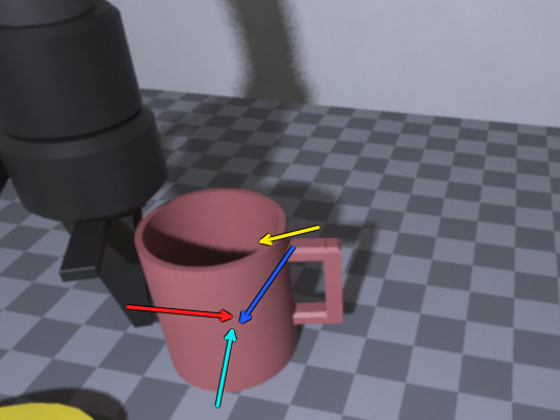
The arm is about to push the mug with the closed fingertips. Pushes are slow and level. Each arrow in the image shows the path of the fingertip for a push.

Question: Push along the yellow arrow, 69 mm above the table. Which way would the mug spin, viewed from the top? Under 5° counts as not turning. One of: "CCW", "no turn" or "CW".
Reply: no turn

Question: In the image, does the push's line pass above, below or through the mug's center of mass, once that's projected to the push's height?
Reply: Through it

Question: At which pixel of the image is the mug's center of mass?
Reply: (237, 297)

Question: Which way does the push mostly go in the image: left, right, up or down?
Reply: left

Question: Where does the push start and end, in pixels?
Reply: From (318, 227) to (261, 241)
